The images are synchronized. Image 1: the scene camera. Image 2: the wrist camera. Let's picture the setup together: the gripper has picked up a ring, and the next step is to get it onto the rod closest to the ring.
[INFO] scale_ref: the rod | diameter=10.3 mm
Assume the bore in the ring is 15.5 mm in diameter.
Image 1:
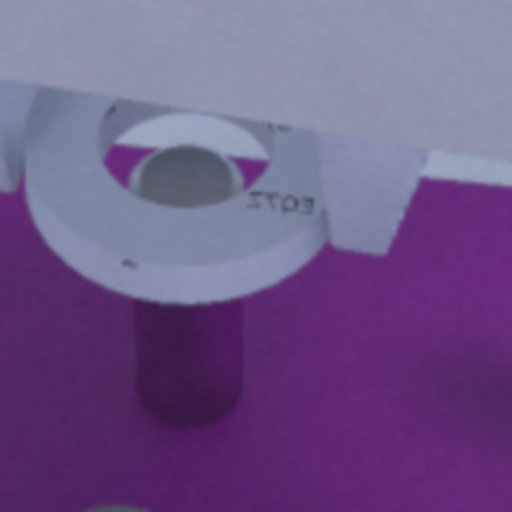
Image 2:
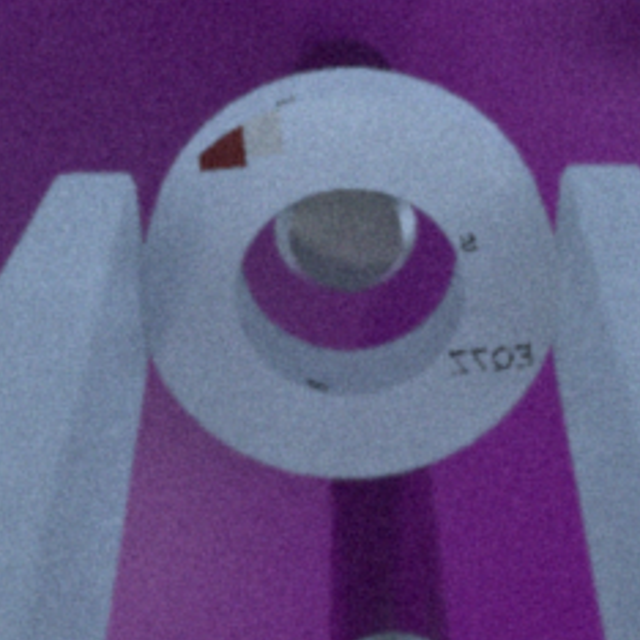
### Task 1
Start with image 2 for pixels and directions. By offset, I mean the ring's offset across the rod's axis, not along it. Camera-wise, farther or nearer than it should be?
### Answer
Farther

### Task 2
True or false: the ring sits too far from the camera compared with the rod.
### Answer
True
